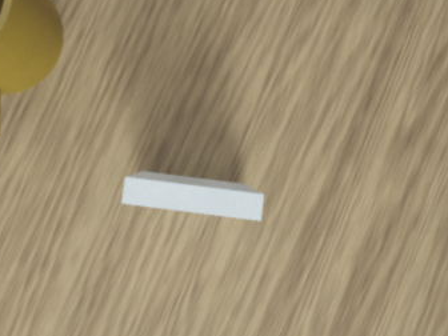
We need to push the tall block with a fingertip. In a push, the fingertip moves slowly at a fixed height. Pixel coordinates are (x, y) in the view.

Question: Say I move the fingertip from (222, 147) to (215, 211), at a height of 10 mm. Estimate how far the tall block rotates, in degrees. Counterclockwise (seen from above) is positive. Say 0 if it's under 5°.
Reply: -39

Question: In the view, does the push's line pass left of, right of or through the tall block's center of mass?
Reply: Right of it

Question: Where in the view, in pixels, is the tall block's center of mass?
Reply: (192, 192)
